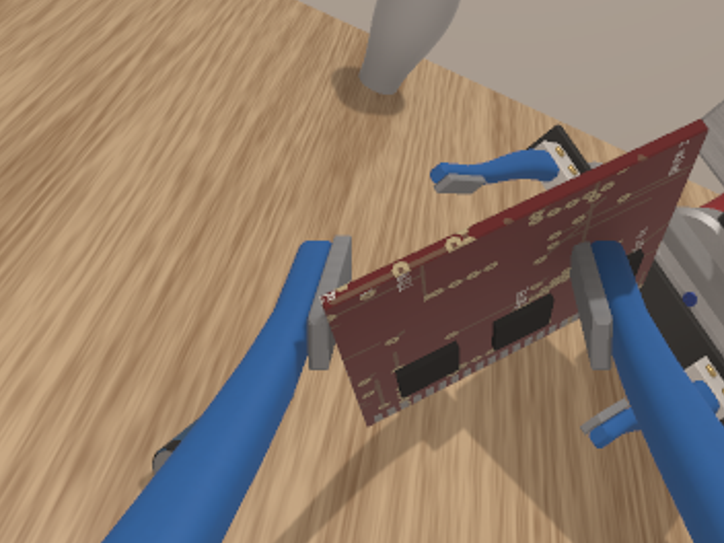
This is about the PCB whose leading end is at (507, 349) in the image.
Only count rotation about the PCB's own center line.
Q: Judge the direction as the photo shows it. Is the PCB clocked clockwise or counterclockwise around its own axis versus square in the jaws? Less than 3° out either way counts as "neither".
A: Counterclockwise
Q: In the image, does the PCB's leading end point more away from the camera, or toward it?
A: Away
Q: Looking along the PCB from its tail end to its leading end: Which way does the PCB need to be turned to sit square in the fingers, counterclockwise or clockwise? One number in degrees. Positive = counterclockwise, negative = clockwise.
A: -26
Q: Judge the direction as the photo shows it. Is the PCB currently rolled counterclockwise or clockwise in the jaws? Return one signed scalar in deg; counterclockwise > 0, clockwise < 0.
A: 26
